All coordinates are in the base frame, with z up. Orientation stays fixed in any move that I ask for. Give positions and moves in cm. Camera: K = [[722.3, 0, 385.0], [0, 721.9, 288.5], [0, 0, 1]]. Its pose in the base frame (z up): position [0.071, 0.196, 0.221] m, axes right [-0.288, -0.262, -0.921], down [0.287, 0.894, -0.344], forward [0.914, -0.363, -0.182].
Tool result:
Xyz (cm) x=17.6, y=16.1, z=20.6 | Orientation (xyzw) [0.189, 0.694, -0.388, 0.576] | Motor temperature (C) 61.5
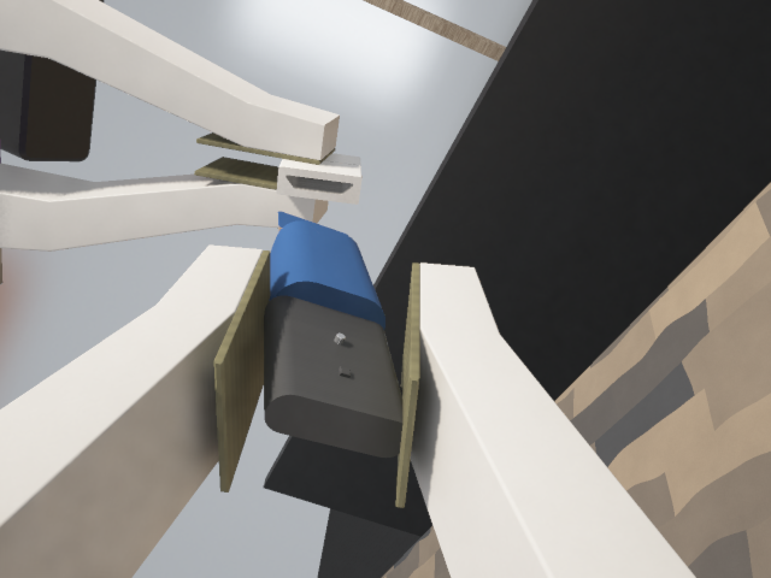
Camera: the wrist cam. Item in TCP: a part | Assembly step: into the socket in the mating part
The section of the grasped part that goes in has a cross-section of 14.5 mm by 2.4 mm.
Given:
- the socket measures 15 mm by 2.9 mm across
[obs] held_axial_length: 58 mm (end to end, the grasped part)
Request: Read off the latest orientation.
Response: [0.189, 0.694, -0.388, 0.576]
